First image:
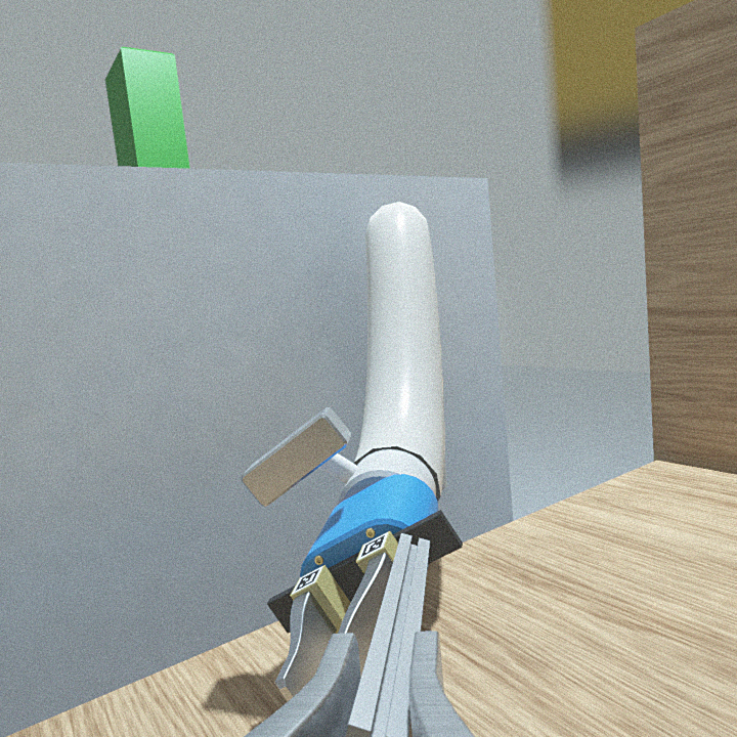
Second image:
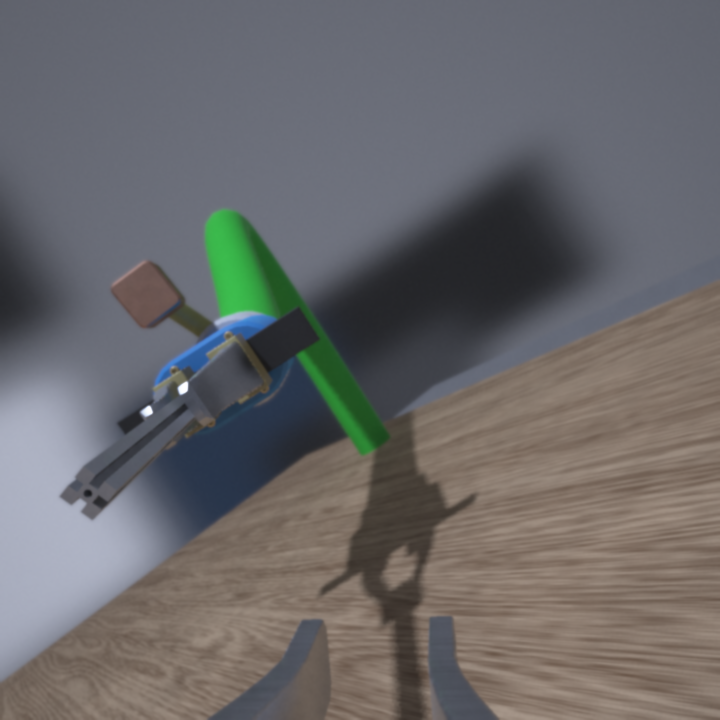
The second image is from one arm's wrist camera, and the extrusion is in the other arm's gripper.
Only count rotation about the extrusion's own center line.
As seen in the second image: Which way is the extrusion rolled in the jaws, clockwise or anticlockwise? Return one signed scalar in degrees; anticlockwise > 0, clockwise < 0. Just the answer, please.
18
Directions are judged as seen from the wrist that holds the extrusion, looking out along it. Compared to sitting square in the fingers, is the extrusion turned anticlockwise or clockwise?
Clockwise
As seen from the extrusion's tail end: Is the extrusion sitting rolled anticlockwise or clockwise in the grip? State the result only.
Clockwise
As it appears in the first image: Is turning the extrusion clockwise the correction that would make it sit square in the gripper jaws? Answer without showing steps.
No
